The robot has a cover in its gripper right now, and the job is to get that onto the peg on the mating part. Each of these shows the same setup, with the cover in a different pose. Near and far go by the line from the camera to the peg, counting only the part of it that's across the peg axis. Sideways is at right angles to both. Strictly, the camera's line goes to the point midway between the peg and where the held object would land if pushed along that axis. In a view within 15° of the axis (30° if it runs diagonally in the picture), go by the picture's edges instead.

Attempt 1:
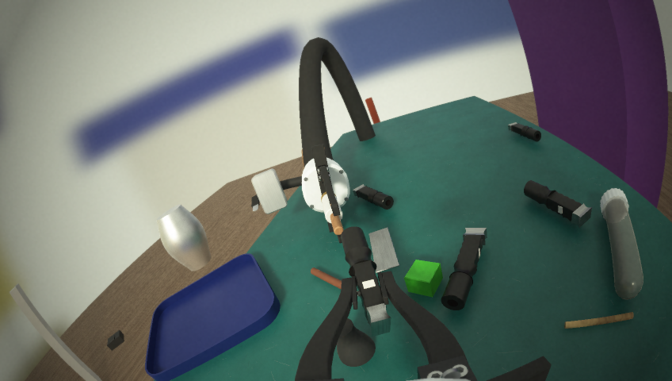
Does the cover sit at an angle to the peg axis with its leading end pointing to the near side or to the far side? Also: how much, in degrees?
near side, 14°
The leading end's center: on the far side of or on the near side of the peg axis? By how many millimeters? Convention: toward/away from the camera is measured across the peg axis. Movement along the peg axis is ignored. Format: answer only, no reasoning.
far side, 4.8 mm
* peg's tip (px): (339, 231)
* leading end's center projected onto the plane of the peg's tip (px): (351, 232)

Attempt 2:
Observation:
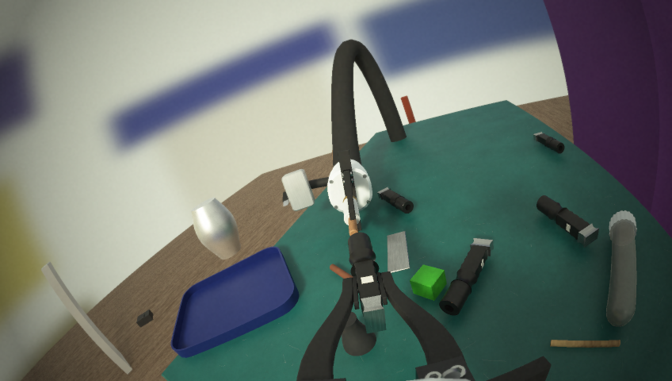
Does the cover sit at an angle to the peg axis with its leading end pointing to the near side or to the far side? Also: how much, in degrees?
near side, 2°
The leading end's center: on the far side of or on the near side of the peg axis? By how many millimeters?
near side, 3.5 mm
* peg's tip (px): (353, 234)
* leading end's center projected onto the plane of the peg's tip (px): (357, 229)

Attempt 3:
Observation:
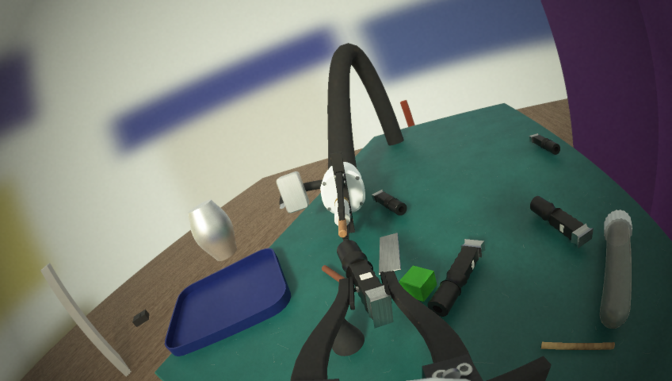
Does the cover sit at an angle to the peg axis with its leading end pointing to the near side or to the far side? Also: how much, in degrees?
far side, 6°
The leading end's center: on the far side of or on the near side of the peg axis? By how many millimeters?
far side, 2.8 mm
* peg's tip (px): (342, 234)
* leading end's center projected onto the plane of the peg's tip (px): (346, 236)

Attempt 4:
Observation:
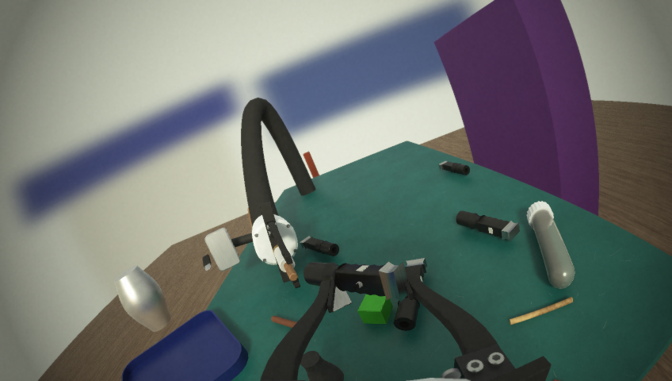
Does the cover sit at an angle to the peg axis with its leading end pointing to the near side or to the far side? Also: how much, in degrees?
far side, 3°
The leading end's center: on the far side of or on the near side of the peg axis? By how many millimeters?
near side, 7.7 mm
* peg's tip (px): (293, 277)
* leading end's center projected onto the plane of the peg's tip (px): (304, 261)

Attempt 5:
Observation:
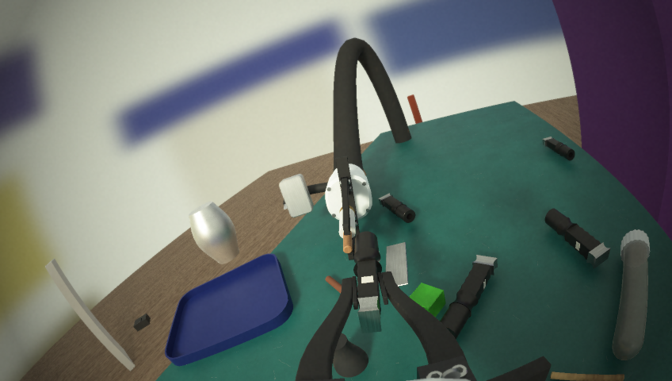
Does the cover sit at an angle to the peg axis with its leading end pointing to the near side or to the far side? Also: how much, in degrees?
near side, 2°
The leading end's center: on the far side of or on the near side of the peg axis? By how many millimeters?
near side, 8.1 mm
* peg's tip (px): (347, 250)
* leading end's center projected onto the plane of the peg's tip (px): (366, 240)

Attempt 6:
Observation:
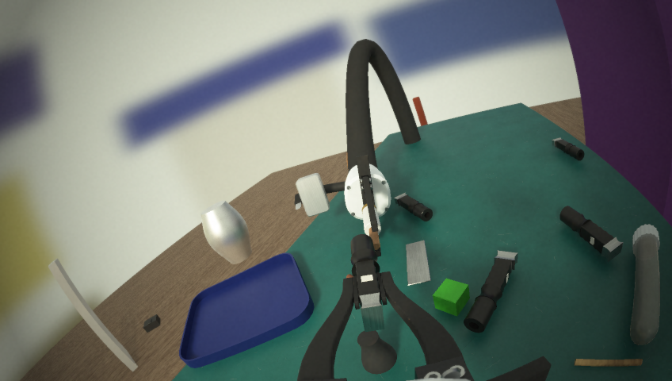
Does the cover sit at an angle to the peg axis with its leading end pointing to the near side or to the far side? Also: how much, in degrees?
far side, 1°
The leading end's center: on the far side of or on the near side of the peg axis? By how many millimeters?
near side, 6.0 mm
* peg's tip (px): (375, 246)
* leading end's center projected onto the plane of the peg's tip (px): (361, 242)
